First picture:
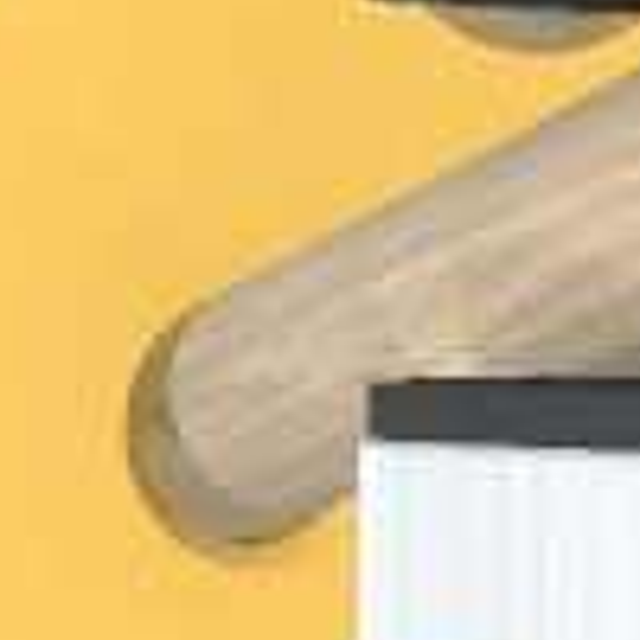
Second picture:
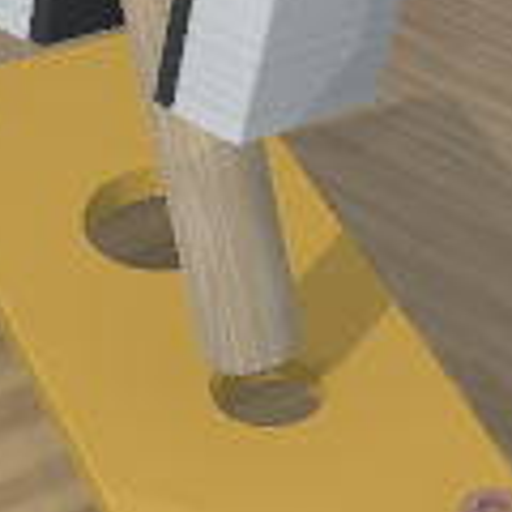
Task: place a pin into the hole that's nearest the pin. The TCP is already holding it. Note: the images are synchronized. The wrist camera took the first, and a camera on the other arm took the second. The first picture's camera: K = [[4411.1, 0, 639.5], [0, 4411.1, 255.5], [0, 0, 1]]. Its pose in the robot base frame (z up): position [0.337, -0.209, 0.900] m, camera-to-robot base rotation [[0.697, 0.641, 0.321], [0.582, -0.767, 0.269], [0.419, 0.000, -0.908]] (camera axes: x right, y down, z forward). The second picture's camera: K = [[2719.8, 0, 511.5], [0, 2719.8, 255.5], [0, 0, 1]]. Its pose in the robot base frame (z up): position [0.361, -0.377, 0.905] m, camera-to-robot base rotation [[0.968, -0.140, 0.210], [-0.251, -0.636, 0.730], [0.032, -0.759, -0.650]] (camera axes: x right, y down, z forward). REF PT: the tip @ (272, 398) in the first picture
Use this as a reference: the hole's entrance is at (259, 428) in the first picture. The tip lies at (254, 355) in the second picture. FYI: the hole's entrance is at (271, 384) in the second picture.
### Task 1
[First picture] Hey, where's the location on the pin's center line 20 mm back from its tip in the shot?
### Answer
(438, 323)
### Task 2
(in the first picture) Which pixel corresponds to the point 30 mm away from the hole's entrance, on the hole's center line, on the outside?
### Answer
(517, 454)
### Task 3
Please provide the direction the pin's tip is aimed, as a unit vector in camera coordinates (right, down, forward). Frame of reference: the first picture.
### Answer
[-0.41, 0.18, 0.89]
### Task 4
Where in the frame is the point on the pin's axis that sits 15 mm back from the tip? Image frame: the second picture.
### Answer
(229, 236)
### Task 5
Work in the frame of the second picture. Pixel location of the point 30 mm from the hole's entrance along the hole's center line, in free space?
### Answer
(263, 160)
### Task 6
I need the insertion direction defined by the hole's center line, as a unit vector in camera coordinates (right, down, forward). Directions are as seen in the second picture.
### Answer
[-0.03, 0.76, 0.65]
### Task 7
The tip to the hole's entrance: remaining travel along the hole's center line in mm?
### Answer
3.8 mm
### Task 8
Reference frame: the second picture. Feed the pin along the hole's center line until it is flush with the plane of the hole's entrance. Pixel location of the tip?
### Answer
(255, 382)
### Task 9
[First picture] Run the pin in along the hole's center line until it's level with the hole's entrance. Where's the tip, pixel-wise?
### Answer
(243, 396)
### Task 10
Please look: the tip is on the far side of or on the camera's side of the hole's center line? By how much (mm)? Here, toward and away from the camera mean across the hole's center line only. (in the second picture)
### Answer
0.4 mm to the far side
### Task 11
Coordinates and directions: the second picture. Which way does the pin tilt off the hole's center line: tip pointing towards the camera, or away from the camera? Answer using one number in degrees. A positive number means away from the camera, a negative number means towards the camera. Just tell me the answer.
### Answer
-7
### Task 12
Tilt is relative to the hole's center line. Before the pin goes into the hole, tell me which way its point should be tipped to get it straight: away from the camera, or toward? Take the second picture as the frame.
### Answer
Away
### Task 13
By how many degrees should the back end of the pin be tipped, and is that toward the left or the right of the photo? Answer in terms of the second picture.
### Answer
8°, toward the right.
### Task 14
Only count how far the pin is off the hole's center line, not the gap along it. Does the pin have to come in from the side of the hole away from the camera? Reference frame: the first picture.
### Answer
No
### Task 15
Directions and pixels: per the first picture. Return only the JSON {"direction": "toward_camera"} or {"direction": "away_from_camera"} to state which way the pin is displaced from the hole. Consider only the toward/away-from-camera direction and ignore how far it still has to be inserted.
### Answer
{"direction": "toward_camera"}
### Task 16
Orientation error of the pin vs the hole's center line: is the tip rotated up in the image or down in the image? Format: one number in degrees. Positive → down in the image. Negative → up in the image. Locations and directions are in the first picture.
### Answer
11
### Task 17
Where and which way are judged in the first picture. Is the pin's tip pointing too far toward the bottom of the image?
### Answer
Yes
